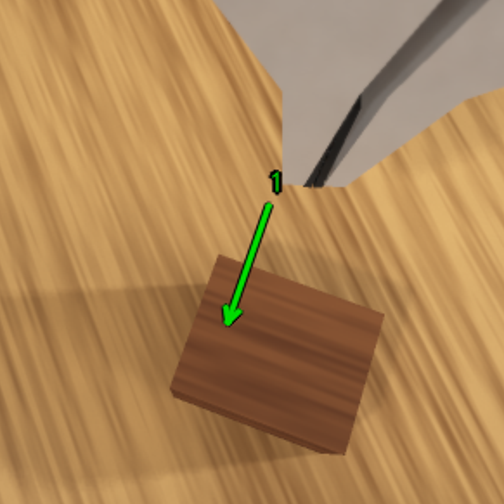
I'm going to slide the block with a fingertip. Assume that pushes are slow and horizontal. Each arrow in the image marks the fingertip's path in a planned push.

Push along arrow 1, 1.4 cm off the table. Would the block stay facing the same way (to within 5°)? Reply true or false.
false
